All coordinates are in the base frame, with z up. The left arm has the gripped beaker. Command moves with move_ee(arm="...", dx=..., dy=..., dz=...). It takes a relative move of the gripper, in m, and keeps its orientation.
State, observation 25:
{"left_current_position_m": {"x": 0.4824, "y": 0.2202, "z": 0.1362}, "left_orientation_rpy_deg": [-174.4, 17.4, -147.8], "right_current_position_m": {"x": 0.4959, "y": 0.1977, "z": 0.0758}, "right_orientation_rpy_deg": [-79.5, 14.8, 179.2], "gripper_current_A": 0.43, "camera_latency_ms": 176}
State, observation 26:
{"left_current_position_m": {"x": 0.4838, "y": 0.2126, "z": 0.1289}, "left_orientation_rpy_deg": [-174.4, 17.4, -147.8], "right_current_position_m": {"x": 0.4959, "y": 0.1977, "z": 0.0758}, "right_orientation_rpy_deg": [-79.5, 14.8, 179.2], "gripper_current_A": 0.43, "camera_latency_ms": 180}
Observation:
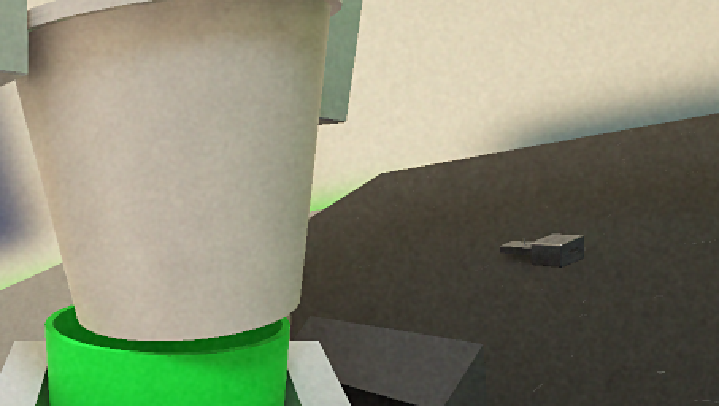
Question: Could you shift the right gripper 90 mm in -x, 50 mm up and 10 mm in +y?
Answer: move_ee(arm="right", dx=-0.0900, dy=0.0100, dz=0.0500)
